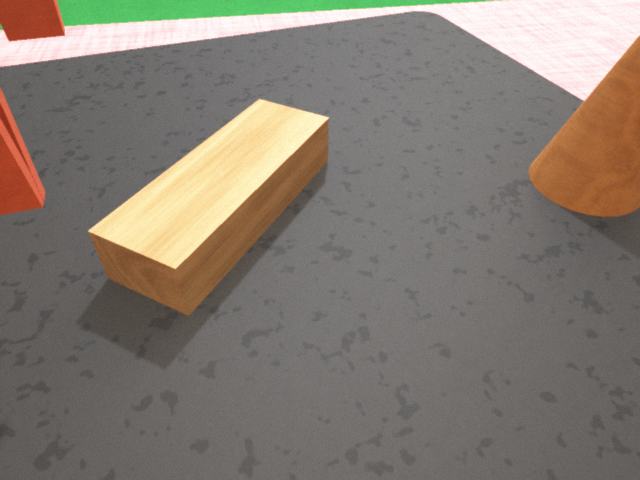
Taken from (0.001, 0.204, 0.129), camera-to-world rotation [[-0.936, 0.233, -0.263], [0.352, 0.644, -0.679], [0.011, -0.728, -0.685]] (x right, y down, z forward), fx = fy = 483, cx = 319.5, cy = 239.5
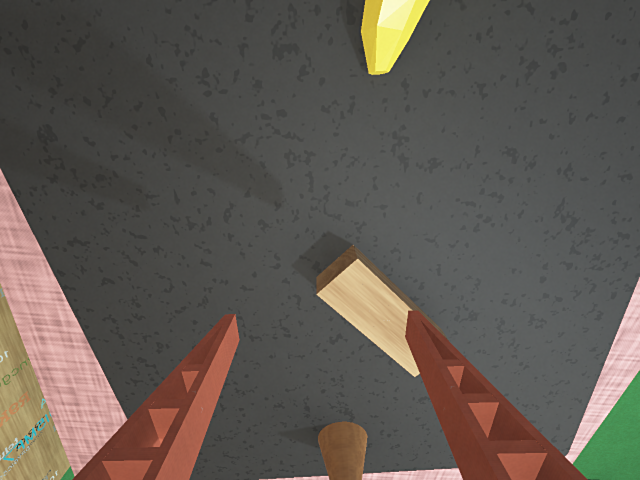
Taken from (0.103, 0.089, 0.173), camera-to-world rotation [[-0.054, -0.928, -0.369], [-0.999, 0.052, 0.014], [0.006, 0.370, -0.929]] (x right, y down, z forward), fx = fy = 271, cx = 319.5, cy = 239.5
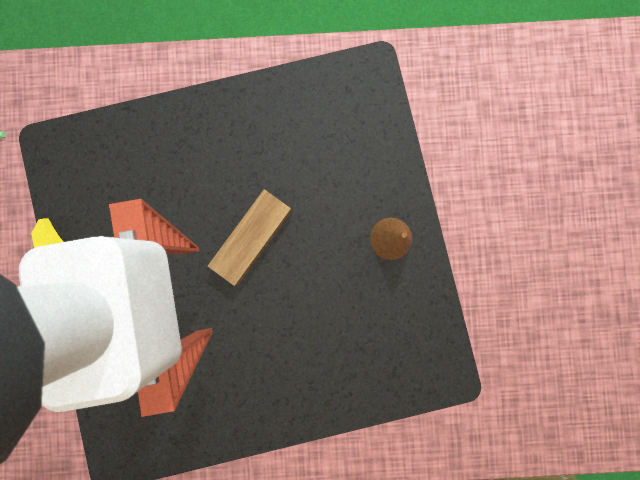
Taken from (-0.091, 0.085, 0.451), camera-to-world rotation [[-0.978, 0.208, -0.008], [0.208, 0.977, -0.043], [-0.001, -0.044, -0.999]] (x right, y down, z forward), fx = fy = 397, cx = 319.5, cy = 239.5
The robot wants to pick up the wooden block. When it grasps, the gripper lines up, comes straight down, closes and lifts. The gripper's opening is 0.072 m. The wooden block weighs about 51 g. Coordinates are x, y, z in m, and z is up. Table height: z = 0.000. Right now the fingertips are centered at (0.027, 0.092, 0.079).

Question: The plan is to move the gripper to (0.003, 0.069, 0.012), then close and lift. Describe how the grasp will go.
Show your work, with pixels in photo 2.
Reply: Open fingertips: (302, 288) and (407, 286)
Their height above the table: 0.012 m
Way in: clear.
The fingers overlap it by 0.010 m from their tips.
Width at the pads: 0.053 m
Once gripped, the pads press on it about 10° from head-on.
Weight: about 51 g
Center of mass: (385, 313), 0.030 m horizontally from the middle of where it's gripped
The pads can hold that.
Answer: It's held firmly, and lifts cleanly.

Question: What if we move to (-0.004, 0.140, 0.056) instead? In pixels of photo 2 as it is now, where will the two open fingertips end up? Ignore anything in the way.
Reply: (172, 348) and (303, 345)

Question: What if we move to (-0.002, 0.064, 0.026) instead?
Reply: (310, 305) and (421, 303)
